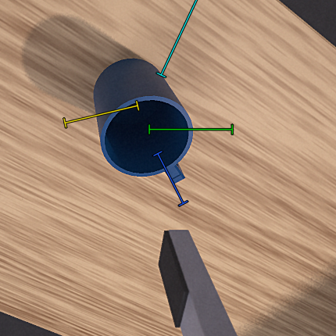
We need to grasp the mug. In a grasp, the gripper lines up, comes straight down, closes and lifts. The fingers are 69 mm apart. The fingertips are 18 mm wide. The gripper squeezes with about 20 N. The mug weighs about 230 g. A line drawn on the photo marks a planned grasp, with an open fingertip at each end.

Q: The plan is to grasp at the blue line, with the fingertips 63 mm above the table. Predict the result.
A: A finger hits the mug on the way in.
